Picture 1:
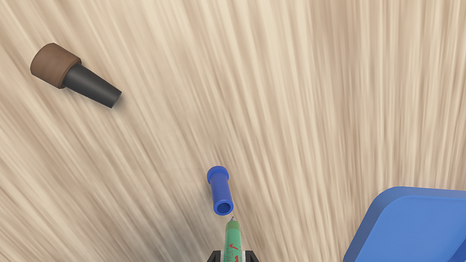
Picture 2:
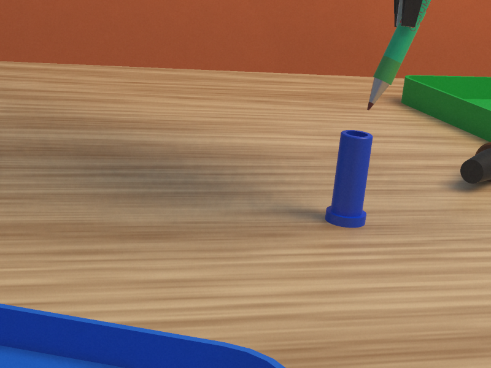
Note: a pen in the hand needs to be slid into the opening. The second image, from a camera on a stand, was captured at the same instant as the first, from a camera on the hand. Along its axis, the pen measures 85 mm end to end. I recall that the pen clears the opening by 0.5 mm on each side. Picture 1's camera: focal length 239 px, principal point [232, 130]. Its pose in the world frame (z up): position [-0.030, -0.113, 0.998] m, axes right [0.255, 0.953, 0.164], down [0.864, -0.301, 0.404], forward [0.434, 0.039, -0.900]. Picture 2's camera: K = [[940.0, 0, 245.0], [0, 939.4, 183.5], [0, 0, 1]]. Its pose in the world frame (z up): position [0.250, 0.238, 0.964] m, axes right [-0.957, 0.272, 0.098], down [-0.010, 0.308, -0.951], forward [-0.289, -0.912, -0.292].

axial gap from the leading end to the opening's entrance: 12 mm
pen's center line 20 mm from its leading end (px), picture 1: [233, 232]
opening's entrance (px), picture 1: [223, 208]
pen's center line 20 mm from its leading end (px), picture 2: [388, 67]
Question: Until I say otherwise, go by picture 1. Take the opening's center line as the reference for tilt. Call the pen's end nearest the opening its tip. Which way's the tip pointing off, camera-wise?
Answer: Away from the camera.
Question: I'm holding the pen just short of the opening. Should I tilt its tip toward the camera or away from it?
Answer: Toward the camera.
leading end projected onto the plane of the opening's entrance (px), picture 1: [230, 204]
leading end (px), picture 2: [368, 109]
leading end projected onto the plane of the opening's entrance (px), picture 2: [364, 136]
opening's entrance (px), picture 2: [357, 133]
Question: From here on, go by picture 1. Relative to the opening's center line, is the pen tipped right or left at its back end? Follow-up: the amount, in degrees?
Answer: 6° left
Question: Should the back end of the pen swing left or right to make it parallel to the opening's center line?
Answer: right
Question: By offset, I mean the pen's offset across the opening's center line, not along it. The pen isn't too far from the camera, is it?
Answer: No, it isn't.
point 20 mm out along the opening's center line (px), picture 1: [228, 230]
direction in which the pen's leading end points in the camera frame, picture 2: [-0.42, 0.90, 0.11]
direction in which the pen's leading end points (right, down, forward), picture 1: [0.00, -0.08, 1.00]
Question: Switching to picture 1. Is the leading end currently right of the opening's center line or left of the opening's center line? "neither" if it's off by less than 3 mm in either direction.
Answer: right
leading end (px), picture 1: [233, 217]
